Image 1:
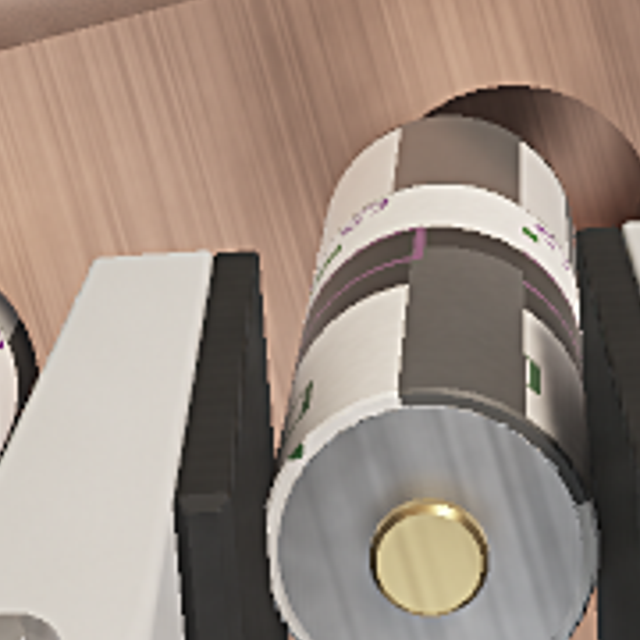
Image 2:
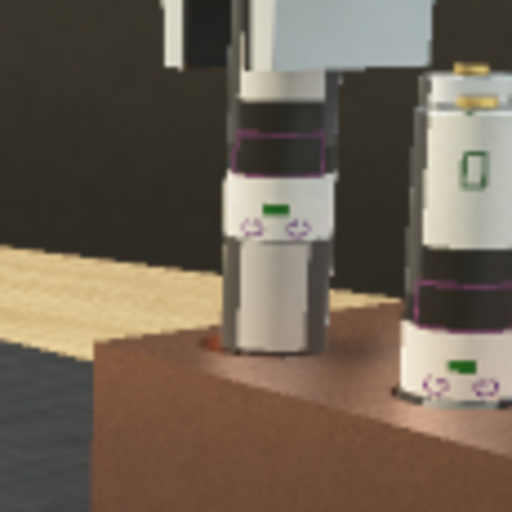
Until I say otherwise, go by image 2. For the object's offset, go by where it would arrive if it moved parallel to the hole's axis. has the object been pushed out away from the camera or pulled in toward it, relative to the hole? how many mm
pulled in toward the camera, 3.1 mm

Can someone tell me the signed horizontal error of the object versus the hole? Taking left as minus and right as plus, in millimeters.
+2.1 mm

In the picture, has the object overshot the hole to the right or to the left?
It has overshot to the right.

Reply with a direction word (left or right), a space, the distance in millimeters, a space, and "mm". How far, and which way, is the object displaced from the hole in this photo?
right 2.1 mm
